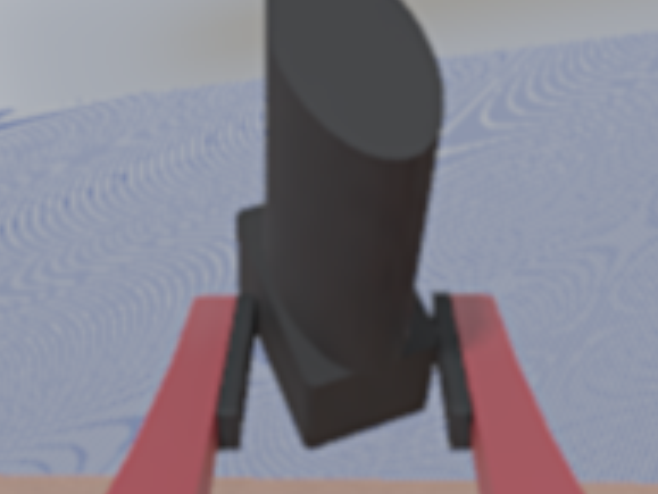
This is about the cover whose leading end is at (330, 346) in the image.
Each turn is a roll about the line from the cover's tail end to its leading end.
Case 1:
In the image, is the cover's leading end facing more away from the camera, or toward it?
away
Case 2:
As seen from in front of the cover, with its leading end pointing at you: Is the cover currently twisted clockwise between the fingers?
yes
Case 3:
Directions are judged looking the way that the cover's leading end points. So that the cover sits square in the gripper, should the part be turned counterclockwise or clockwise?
clockwise
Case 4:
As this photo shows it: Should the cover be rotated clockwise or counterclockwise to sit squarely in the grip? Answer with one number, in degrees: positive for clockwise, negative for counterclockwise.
22
